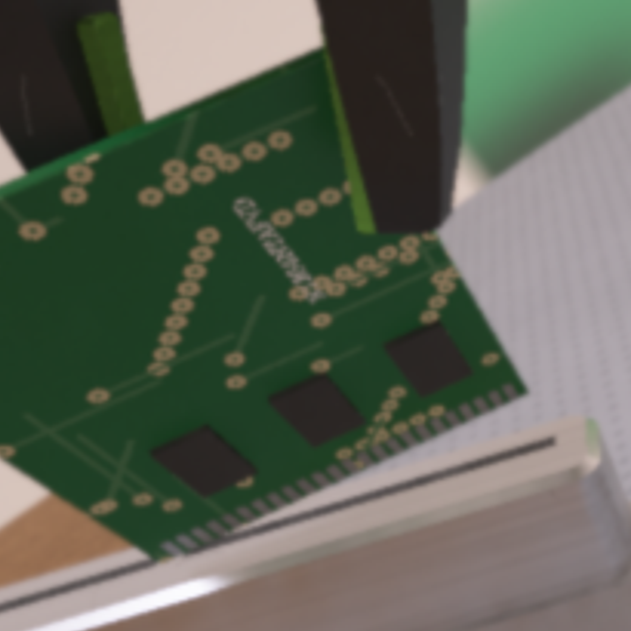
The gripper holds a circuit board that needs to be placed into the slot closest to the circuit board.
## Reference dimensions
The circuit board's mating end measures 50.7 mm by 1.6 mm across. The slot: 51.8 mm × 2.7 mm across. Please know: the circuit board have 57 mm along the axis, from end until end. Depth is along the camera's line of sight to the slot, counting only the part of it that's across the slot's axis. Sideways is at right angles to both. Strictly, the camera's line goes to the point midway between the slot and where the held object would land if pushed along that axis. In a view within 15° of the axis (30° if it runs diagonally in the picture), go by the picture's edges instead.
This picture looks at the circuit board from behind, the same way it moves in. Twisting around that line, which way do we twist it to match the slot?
Clockwise.

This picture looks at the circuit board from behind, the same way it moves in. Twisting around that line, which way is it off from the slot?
Counterclockwise.

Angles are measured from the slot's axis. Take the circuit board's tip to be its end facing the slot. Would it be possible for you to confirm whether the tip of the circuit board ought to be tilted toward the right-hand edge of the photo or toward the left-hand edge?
It ought to be tilted toward the left-hand edge.

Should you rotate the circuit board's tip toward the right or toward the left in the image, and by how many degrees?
Toward the left, 9°

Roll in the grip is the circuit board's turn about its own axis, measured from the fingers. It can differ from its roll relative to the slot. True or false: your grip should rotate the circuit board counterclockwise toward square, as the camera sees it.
False

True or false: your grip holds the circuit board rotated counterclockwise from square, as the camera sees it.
True

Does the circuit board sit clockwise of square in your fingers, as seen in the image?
No

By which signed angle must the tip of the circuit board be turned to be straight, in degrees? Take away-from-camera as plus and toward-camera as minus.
-30°

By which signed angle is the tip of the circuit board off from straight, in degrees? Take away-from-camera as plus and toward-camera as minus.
+30°

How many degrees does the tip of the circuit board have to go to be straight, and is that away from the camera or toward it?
30°, toward the camera

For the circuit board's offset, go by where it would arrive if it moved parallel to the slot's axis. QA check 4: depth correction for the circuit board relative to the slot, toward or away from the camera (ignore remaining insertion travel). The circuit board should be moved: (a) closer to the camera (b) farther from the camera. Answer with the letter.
b

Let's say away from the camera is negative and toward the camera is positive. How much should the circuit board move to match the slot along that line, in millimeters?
-3.0 mm

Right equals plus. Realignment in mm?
1.1 mm

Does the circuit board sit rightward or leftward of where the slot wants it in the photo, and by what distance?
Leftward, 1.1 mm

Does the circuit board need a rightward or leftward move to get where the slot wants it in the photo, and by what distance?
Rightward, 1.1 mm
